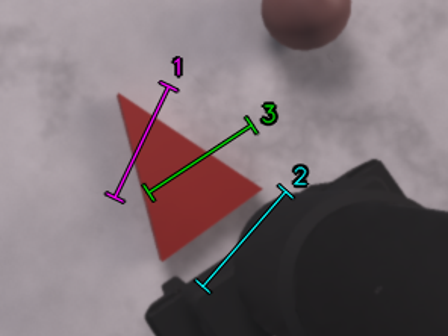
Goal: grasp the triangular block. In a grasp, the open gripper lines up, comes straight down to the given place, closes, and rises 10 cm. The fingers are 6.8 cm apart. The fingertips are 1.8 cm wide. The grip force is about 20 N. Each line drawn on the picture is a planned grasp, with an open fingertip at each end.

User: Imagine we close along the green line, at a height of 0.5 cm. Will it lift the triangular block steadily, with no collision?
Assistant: No.
